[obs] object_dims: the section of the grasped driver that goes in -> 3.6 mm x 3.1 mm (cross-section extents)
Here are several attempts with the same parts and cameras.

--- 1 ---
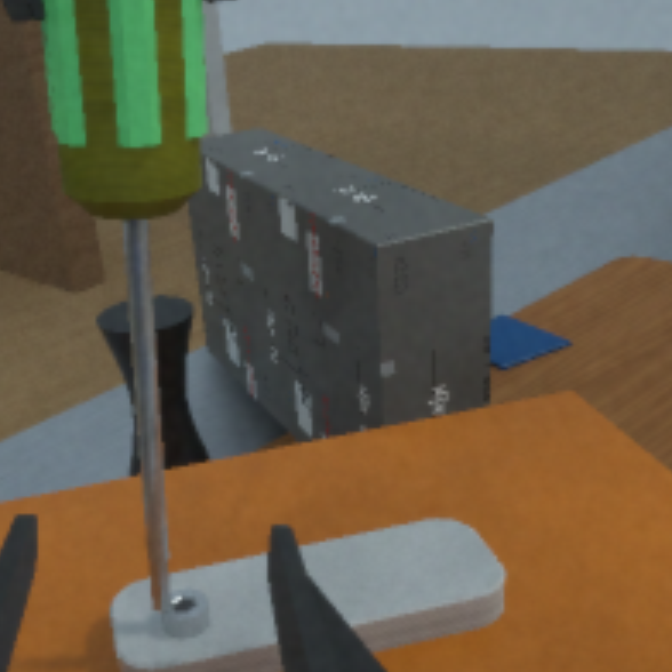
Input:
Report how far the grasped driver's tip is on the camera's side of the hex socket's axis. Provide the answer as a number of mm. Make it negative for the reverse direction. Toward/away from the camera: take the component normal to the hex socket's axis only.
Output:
0.1
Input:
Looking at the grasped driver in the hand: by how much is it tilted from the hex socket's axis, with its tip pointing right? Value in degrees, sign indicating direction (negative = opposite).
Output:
-5
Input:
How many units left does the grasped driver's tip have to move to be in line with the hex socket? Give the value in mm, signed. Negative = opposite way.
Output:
-3.7
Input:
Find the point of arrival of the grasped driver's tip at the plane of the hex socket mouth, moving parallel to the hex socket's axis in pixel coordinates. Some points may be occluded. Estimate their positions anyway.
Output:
(161, 608)

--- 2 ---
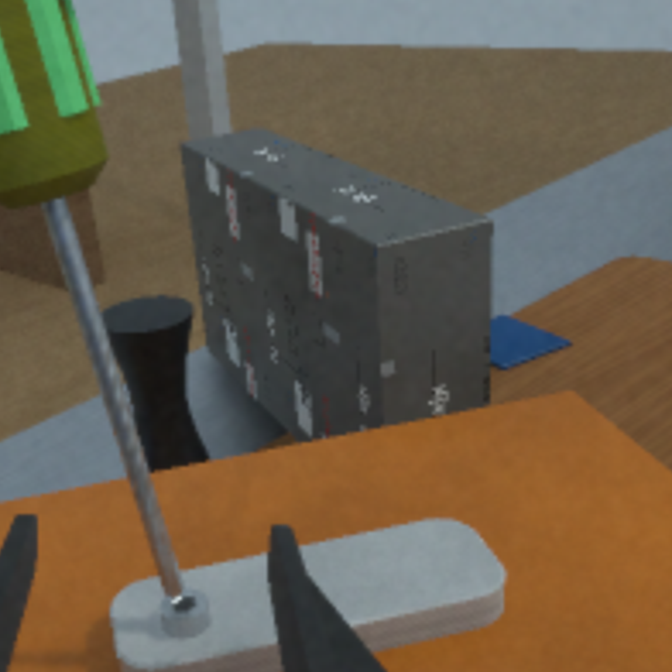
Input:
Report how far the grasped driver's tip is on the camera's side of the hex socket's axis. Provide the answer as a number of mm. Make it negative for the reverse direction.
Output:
0.0
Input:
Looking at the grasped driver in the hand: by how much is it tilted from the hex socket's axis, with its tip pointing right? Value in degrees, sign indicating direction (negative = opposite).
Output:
7
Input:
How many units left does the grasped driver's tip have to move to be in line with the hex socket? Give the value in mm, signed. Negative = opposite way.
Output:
-1.0
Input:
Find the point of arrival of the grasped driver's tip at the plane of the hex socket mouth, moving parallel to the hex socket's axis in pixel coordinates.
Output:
(177, 605)

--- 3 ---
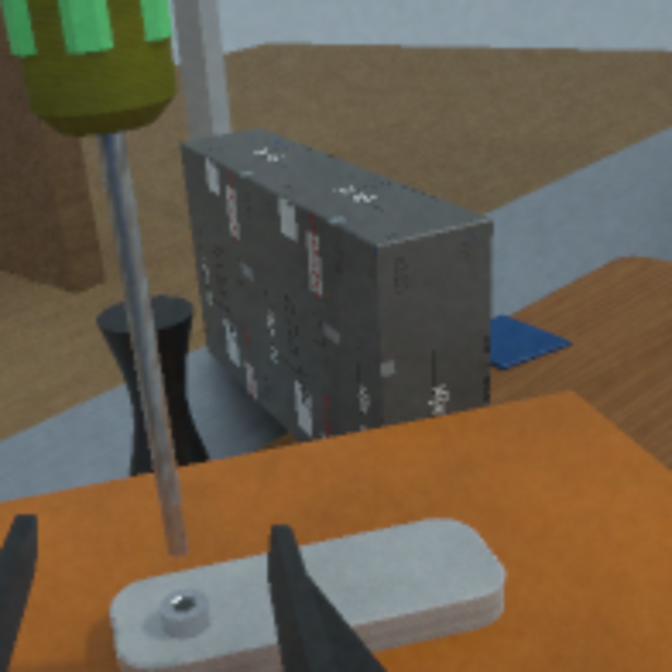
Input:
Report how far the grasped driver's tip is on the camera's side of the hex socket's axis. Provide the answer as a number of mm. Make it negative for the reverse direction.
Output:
1.9
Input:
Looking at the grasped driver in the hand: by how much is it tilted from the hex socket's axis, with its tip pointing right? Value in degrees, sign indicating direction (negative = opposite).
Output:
0
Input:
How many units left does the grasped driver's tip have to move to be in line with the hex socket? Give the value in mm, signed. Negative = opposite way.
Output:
0.6
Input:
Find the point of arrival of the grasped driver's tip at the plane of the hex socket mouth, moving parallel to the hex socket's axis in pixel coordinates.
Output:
(188, 610)

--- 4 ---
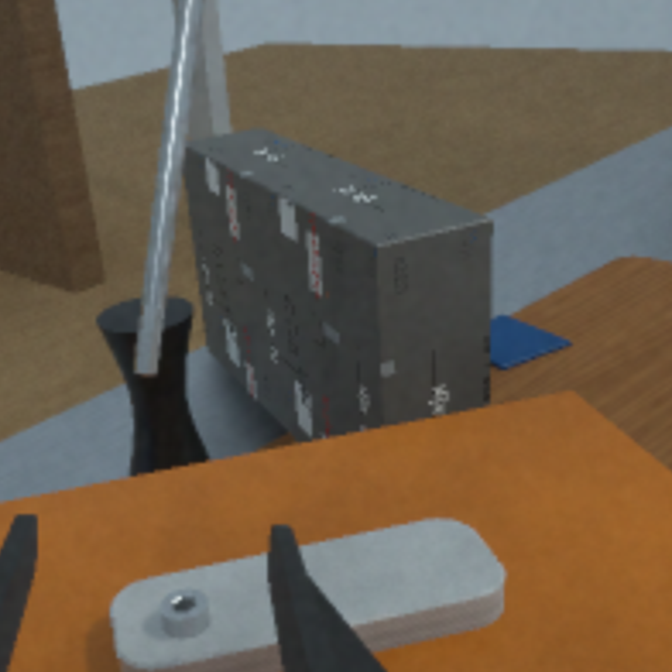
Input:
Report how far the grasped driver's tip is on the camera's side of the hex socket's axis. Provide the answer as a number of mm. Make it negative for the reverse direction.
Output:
0.0
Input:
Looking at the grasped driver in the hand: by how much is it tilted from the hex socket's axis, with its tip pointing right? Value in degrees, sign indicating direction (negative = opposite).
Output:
-16
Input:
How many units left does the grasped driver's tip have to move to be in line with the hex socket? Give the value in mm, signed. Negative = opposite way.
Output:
-0.1
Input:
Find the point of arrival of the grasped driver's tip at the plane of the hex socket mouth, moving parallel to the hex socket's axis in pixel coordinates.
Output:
(183, 604)

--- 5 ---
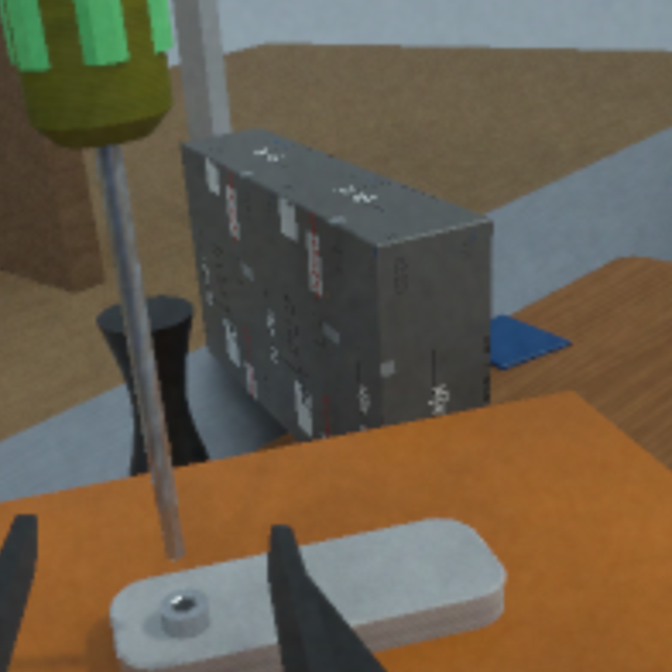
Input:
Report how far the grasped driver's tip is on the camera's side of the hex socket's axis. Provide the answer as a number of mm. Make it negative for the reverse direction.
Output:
0.0
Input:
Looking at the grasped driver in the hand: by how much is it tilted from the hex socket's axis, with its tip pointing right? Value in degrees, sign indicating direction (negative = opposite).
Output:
0
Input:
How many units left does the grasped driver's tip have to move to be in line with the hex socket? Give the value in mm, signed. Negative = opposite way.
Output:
0.0
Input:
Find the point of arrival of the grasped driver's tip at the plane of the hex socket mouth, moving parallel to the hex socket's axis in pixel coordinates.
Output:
(183, 603)

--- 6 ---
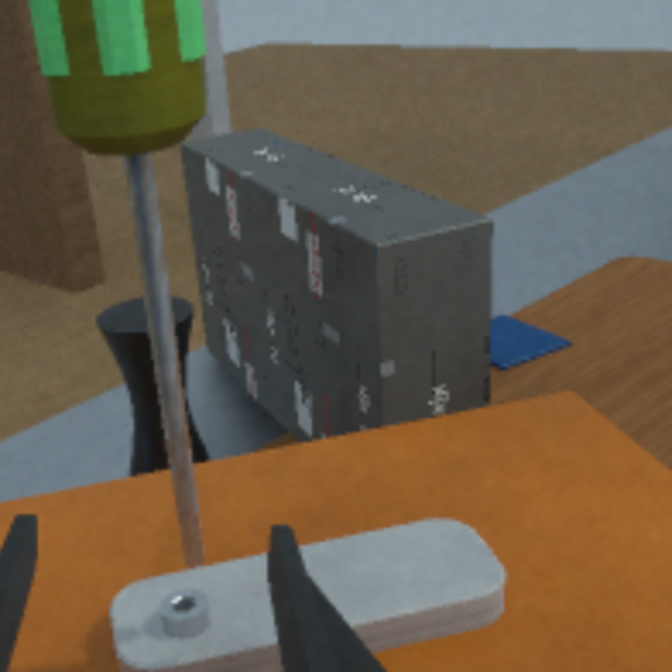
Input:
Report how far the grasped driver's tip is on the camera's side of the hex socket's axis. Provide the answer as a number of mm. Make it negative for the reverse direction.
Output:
2.9
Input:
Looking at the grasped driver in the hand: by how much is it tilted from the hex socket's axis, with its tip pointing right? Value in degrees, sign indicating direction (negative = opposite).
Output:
-1
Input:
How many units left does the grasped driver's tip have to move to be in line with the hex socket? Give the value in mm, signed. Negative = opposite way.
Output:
3.0
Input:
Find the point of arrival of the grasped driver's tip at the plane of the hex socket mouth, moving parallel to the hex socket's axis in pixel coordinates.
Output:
(202, 611)

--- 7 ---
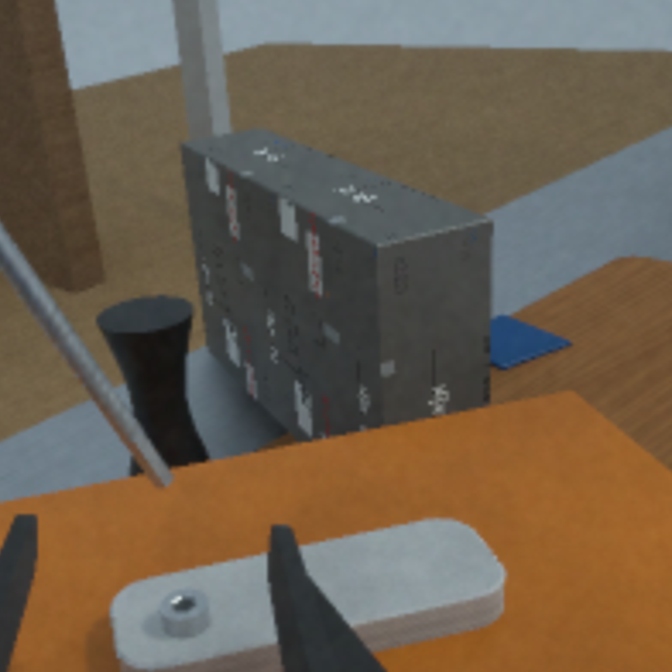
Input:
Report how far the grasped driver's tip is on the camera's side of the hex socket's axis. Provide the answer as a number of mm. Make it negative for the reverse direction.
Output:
1.1
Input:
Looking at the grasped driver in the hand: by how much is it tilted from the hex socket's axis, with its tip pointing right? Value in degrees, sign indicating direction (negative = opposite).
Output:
21
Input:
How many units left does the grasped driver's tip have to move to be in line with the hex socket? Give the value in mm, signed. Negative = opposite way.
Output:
0.3
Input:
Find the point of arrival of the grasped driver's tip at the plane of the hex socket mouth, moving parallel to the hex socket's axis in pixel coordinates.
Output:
(185, 607)

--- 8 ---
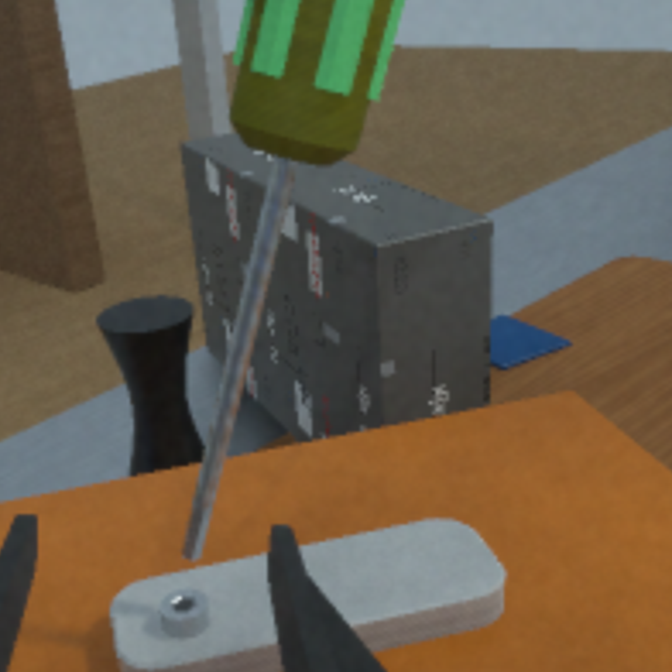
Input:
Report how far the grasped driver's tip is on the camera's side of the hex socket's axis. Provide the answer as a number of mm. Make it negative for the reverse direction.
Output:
-3.5
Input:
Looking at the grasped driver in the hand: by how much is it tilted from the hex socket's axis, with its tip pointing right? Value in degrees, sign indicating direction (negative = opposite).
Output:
-20
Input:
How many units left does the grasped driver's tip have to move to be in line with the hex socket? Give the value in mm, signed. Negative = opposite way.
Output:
2.4
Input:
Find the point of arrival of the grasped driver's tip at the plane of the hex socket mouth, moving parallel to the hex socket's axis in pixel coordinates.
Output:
(195, 589)
